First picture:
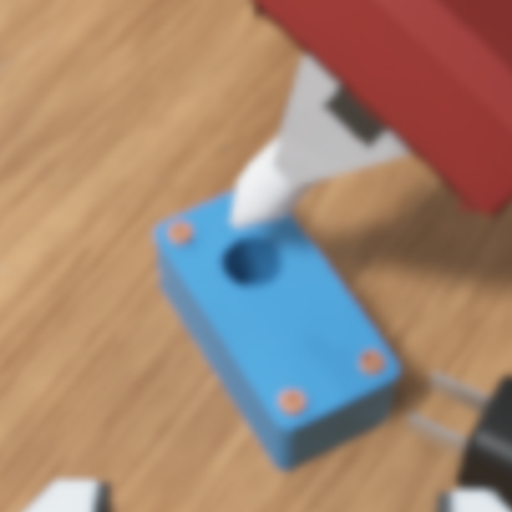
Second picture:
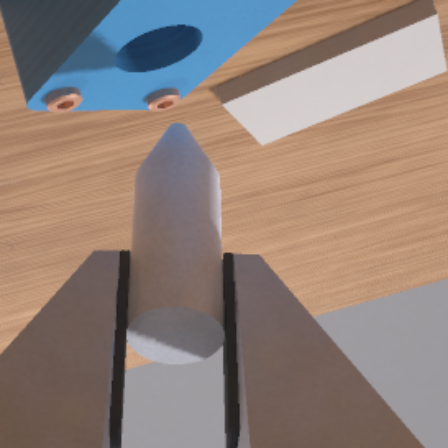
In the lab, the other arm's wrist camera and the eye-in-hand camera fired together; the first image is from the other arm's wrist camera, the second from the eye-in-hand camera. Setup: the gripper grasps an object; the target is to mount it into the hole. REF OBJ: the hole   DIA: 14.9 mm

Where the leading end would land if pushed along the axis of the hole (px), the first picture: (237,253)
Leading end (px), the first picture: (237,222)
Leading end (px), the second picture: (177,130)
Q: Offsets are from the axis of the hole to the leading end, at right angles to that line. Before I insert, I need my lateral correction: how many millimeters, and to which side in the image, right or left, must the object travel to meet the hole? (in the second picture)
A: 1.1 mm, right
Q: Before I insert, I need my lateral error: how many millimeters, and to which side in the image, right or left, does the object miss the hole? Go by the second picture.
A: 1.1 mm, left
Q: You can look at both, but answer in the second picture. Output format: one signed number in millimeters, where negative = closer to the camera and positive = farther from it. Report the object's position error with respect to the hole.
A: 4.0
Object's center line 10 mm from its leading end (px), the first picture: (260,199)
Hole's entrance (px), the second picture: (158,49)
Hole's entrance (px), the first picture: (252,261)
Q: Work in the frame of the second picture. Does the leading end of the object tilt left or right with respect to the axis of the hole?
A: Right
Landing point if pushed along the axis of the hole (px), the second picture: (155,61)
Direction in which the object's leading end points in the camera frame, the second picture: [0.03, -0.74, 0.67]
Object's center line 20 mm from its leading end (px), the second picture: (176,221)
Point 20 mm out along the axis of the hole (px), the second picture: (195,161)
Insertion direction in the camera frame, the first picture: [0.01, 0.46, 0.89]
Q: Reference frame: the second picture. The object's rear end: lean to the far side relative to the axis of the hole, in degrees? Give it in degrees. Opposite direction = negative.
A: -30
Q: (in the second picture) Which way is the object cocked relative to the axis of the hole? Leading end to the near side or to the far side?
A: Far side
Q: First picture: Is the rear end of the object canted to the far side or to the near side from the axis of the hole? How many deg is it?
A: Far side, 3 degrees
